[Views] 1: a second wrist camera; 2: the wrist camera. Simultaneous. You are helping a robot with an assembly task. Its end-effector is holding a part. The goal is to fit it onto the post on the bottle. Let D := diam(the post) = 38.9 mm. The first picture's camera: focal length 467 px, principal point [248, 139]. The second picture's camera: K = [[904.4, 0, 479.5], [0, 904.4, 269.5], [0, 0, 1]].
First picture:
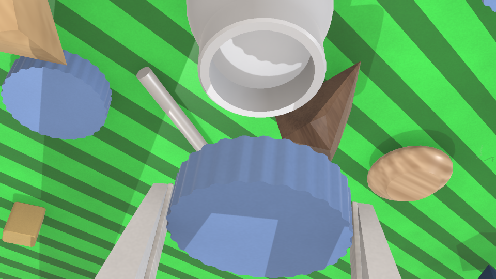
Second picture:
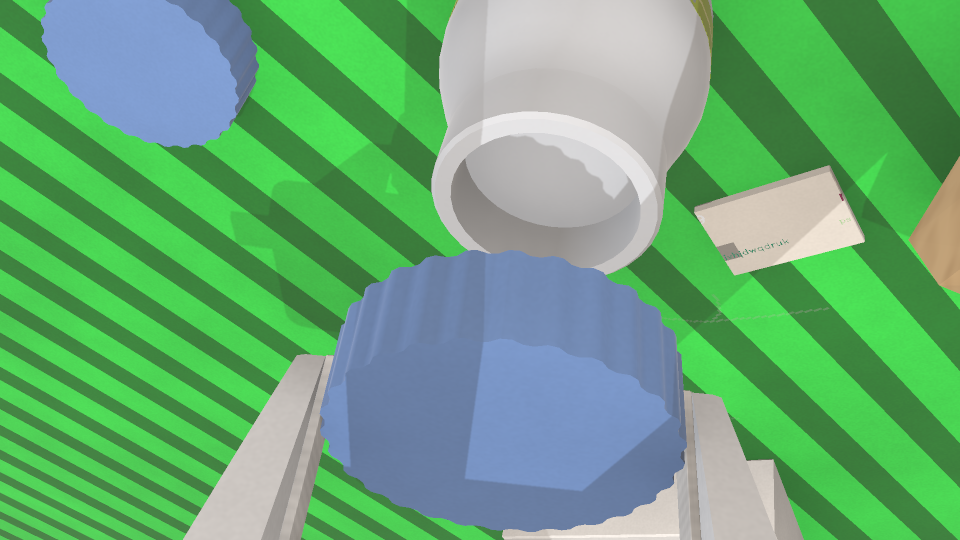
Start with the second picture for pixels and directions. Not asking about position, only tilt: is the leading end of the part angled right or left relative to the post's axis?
left
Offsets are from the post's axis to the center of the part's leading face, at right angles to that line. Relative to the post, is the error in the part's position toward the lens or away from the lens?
Toward the lens
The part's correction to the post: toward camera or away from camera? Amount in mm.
Away from camera, 8 mm.
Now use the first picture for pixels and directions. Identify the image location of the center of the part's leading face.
[262, 193]
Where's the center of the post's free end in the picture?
[261, 74]
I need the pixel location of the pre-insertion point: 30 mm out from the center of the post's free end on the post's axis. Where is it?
[264, 150]
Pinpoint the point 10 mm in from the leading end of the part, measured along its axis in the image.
[258, 226]
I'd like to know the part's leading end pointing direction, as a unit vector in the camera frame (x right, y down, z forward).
[0.10, -0.75, 0.66]
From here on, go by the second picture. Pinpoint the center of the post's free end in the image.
[544, 207]
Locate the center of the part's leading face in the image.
[508, 365]
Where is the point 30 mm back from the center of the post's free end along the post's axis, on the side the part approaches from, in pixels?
[513, 350]
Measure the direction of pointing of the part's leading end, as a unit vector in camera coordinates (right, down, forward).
[0.10, -0.75, 0.66]
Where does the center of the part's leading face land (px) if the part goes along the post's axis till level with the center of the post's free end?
[549, 173]
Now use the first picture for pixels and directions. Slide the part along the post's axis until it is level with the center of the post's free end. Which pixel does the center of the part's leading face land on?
[259, 93]
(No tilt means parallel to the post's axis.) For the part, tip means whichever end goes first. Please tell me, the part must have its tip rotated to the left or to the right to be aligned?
To the left.
